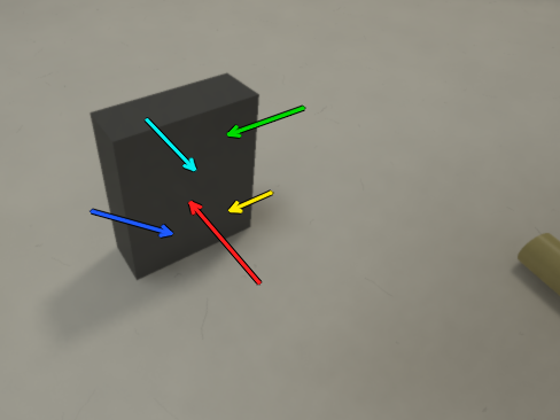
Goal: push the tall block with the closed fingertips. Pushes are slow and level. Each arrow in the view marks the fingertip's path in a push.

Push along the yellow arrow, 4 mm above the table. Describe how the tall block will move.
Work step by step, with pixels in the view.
The push goes from [270, 192] to [230, 210].
In the view, it goes mostly left.
The center of mass is at [181, 177]. Projected to the push's height, it's at [184, 230].
The push's line passes through the center of mass.
Pushing left, through the center of mass, slides it with almost no turn.
Answer: It slides along with almost no turn.
